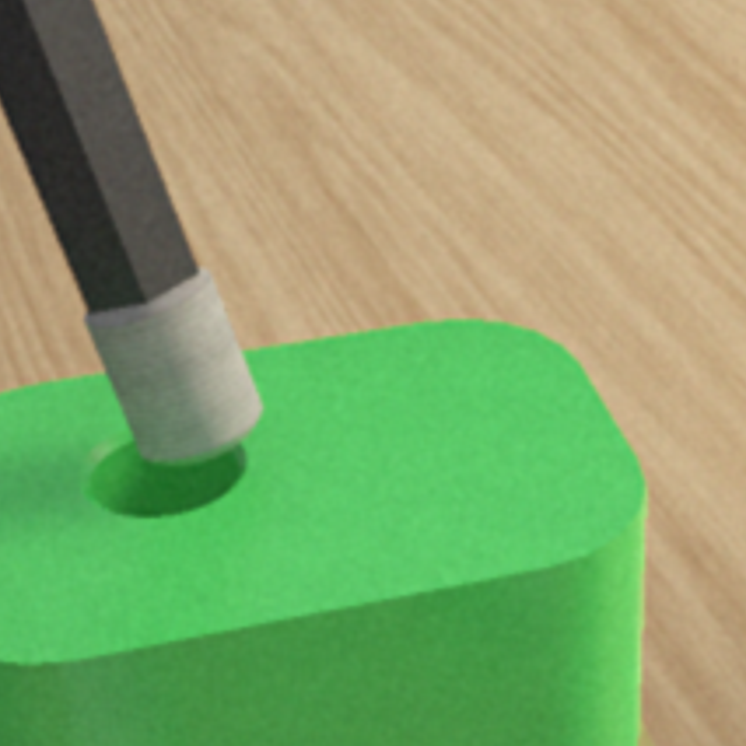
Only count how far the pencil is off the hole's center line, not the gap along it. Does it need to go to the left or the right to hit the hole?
left
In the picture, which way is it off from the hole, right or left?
right
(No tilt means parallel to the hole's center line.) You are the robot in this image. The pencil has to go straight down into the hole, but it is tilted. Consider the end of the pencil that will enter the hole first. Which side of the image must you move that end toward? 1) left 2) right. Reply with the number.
1
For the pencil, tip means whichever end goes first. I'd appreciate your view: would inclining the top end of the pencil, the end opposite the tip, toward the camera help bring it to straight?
Yes
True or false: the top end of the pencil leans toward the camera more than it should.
False
